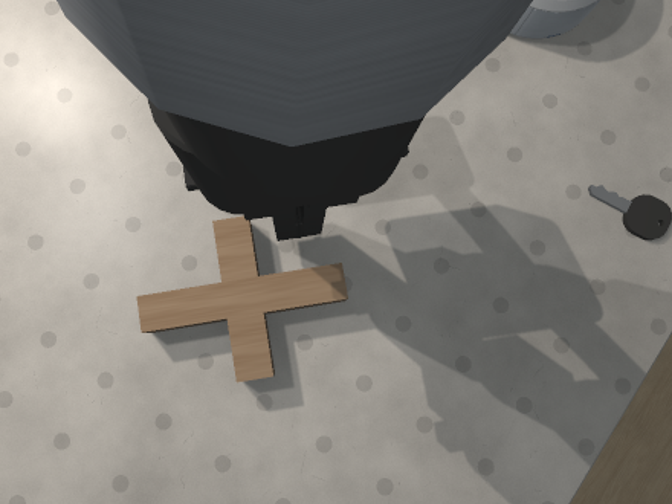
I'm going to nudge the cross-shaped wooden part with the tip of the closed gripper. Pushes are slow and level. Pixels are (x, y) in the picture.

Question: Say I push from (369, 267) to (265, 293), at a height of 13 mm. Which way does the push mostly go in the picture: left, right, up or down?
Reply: left

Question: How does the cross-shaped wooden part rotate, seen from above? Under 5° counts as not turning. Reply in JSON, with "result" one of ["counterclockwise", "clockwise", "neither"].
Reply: {"result": "neither"}
